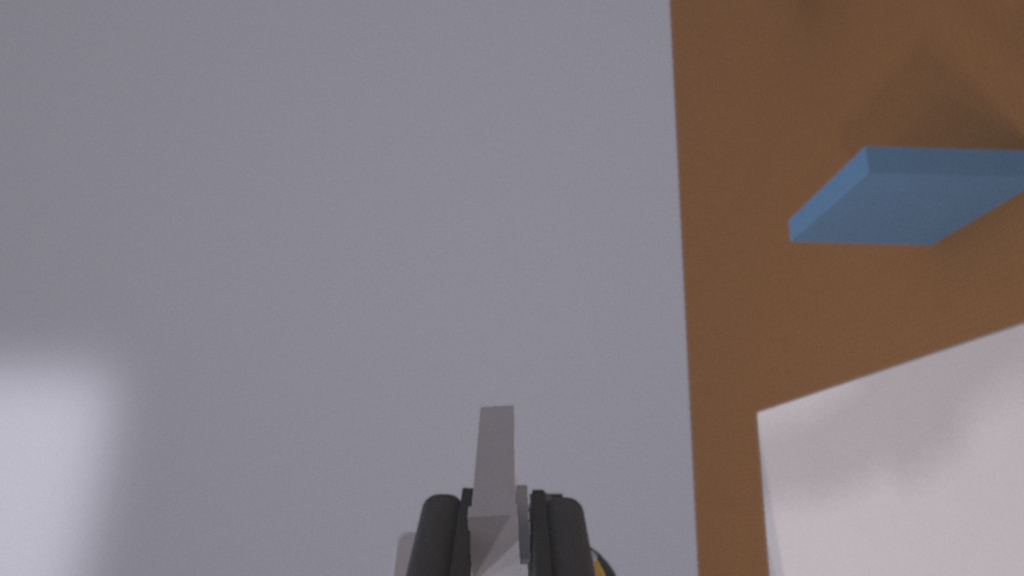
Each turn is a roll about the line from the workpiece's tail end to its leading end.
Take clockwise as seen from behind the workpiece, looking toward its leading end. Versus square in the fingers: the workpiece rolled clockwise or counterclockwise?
Counterclockwise
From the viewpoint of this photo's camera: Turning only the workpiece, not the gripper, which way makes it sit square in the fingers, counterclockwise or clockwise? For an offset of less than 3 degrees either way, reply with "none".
Clockwise
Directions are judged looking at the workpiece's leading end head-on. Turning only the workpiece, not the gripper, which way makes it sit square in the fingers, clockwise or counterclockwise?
Counterclockwise
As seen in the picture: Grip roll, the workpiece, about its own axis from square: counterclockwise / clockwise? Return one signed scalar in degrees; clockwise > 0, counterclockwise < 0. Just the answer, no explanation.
-5
